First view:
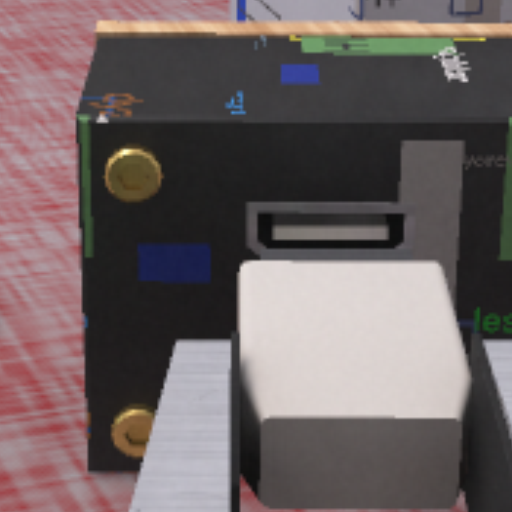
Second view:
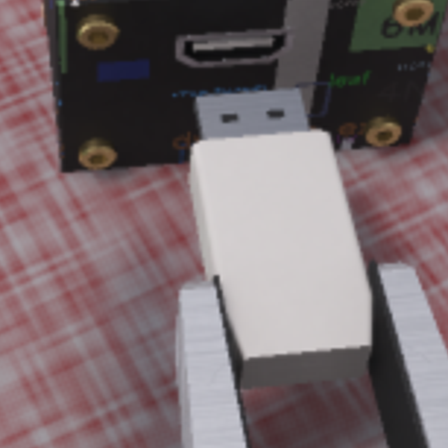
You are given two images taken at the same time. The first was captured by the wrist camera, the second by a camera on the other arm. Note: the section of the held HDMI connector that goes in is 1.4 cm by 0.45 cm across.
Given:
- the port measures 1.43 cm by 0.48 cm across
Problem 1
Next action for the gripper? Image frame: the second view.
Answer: It's lined up and straight, so push it straight in.
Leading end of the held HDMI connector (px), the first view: [335, 270]
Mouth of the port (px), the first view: [330, 236]
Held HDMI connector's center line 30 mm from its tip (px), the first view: [352, 408]
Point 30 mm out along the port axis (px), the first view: [343, 360]
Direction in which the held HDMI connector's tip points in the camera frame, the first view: [0.01, -0.44, 0.90]
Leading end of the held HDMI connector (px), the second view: [245, 101]
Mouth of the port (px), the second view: [234, 48]
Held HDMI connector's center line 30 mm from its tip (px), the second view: [289, 295]
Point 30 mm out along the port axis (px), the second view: [272, 230]
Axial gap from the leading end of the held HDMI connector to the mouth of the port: 9.4 mm
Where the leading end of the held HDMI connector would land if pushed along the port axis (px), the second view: [234, 48]
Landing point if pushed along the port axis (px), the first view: [331, 235]
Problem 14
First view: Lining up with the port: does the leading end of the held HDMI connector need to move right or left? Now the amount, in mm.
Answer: Left, 0.1 mm
